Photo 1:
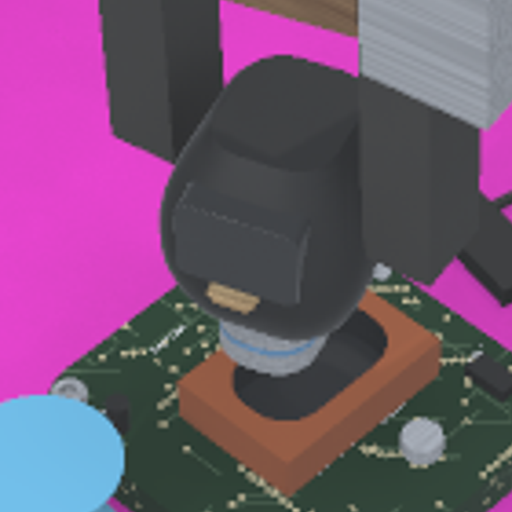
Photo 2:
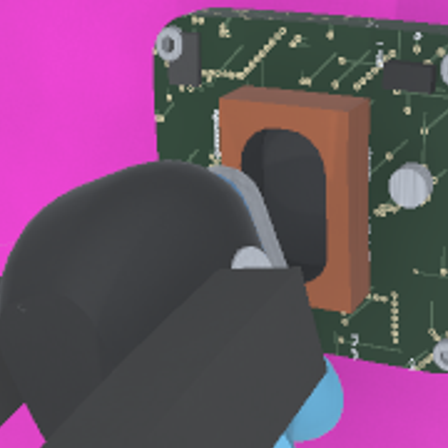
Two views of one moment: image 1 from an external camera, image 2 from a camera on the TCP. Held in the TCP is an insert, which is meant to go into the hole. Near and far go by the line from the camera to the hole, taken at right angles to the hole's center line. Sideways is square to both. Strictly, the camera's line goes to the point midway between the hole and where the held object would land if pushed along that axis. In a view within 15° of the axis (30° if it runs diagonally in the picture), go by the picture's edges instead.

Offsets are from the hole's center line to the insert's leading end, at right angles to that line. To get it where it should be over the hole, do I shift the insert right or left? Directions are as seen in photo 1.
right
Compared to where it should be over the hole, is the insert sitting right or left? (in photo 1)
left
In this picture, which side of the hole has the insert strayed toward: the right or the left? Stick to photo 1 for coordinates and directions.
It has strayed toward the left.
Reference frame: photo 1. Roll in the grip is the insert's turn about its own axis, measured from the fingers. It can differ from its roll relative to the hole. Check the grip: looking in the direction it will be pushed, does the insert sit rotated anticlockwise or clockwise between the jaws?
It sits rotated anticlockwise between the jaws.
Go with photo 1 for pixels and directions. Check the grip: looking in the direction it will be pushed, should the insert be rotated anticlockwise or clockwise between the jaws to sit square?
It should be rotated clockwise between the jaws.
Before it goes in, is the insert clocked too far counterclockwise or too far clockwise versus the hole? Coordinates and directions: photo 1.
counterclockwise
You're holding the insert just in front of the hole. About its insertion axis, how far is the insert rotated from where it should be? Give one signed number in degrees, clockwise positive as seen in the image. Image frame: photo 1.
-21°
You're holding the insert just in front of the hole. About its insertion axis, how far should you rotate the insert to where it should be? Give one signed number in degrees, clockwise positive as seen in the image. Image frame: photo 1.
+21°
